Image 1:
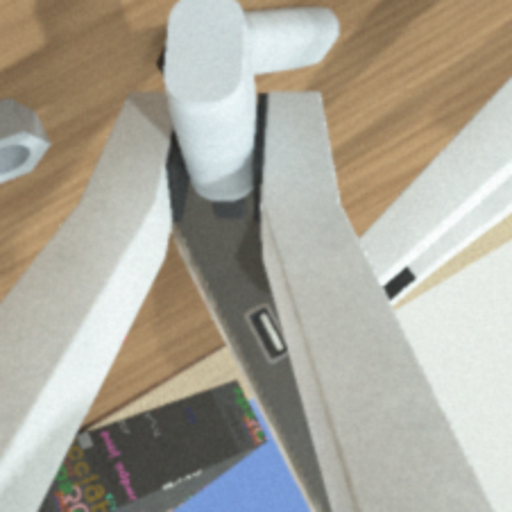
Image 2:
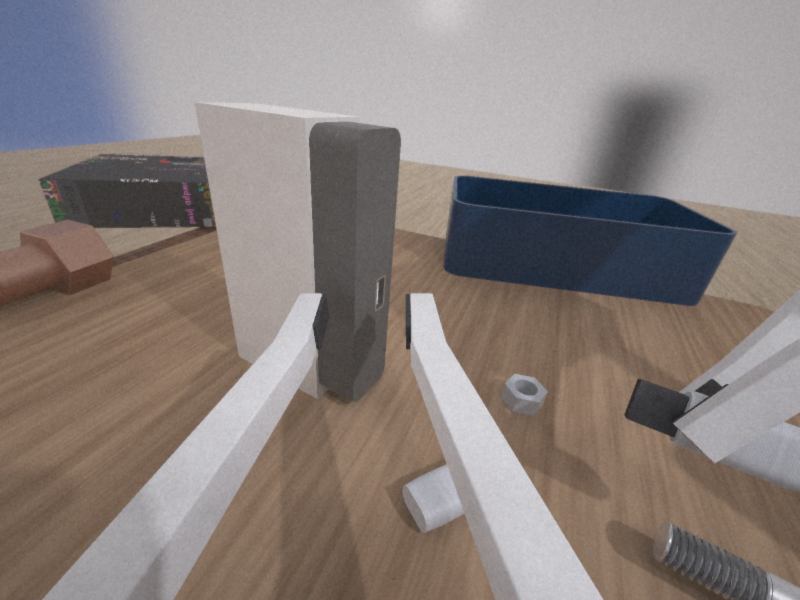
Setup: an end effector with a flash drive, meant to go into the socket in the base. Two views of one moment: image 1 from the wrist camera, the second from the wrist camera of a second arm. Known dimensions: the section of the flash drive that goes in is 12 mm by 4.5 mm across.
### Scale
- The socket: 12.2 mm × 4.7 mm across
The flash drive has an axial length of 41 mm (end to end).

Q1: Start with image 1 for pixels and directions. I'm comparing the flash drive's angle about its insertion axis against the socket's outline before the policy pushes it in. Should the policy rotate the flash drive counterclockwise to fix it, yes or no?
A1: Yes.
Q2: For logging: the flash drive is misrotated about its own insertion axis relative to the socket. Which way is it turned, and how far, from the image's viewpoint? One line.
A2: clockwise 29.1 degrees
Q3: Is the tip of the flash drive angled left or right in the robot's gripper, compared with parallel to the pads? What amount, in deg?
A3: 0.0°
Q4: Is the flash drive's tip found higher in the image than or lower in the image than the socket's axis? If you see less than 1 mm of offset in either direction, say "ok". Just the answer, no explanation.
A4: higher
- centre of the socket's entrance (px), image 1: (268, 332)
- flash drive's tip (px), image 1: (231, 182)
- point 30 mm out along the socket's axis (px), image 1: (263, 301)
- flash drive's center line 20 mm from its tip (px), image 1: (220, 126)
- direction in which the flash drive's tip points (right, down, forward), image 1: [0.00, 0.45, 0.89]
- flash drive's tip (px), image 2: (632, 398)
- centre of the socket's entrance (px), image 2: (380, 293)
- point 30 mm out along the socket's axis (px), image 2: (452, 319)
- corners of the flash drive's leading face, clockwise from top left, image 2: (637, 377), (640, 379), (626, 418), (623, 415)
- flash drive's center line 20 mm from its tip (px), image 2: (714, 428)
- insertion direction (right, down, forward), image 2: [-0.86, -0.31, 0.41]
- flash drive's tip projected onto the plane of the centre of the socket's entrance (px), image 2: (379, 303)
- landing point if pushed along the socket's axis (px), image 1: (258, 316)
